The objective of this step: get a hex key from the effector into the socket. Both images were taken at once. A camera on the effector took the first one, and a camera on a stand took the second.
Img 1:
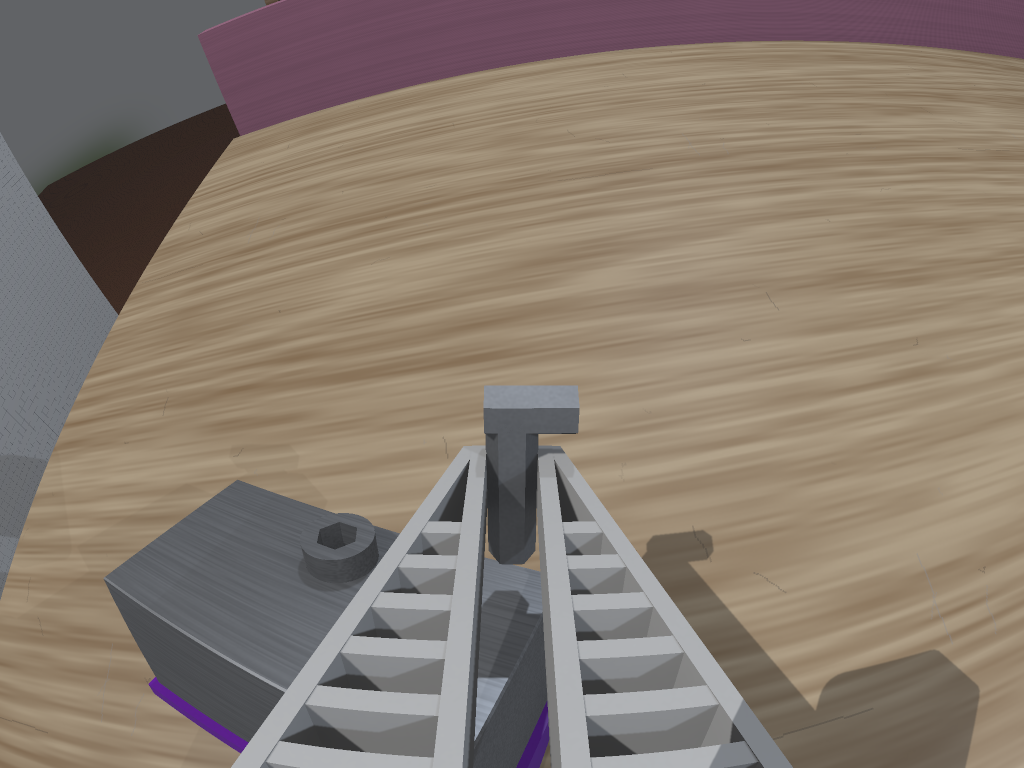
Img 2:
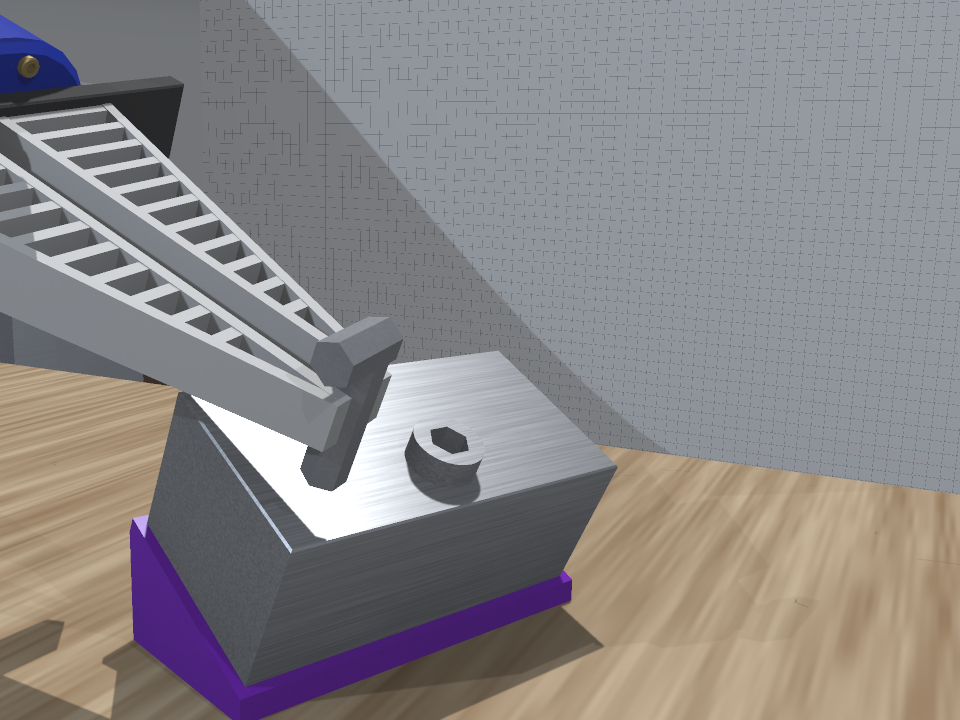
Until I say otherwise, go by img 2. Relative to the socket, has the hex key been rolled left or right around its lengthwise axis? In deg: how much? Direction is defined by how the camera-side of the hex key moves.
right, 21.5°
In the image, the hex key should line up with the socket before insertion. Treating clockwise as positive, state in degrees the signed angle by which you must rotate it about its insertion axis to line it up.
+21.5°
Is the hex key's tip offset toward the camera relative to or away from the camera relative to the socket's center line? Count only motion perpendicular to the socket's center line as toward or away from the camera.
toward
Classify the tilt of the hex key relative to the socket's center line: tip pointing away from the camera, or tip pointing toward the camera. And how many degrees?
0.0°
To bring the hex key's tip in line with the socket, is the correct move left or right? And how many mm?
right, 22.8 mm
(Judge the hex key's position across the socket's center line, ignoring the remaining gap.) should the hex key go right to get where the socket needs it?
yes
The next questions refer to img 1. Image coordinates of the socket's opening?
x=337, y=535
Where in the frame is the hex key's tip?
x=512, y=552
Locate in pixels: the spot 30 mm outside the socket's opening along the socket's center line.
x=315, y=418
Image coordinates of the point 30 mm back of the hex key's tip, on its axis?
x=512, y=424
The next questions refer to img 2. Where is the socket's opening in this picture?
x=449, y=440
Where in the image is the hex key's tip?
x=322, y=477
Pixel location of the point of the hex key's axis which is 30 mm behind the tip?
x=363, y=357
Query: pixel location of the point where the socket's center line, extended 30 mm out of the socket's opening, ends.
x=493, y=335
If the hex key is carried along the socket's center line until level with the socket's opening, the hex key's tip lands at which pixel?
x=317, y=490
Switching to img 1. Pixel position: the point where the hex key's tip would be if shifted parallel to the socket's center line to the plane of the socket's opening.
x=512, y=565
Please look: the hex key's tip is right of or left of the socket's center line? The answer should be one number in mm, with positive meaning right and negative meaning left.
+37.3
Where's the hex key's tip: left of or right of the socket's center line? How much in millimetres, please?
right, 37.3 mm
